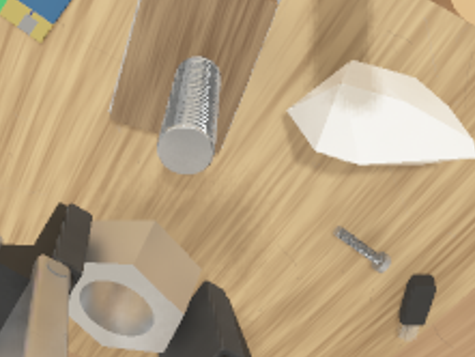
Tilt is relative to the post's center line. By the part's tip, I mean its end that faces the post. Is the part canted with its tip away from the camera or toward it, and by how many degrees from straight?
Tip toward the camera, 4°

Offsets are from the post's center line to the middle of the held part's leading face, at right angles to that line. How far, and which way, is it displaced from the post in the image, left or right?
6.6 mm left

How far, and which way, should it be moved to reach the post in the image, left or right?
6.6 mm right

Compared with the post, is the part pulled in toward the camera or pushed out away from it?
Pushed out

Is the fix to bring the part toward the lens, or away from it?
Toward the lens, 11.2 mm.

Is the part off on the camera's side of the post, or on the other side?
the other side

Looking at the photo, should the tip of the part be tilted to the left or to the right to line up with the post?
To the left.

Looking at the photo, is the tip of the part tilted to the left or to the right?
To the right.

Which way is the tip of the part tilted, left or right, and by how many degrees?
Right, 10 degrees
